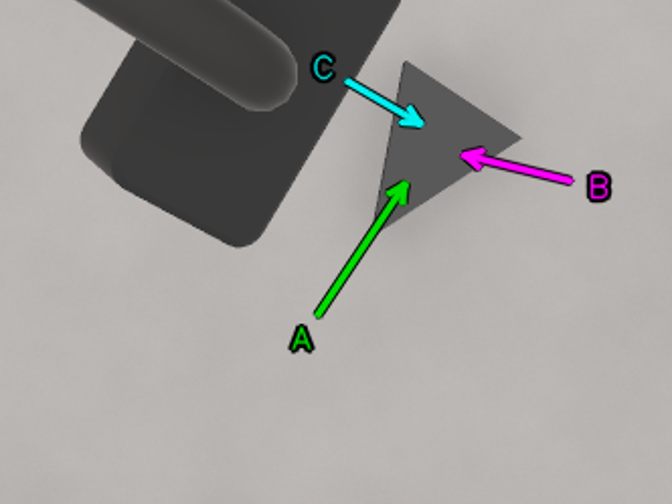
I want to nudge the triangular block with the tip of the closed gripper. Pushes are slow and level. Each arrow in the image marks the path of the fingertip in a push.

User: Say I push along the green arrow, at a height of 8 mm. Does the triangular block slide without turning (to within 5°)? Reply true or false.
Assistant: true
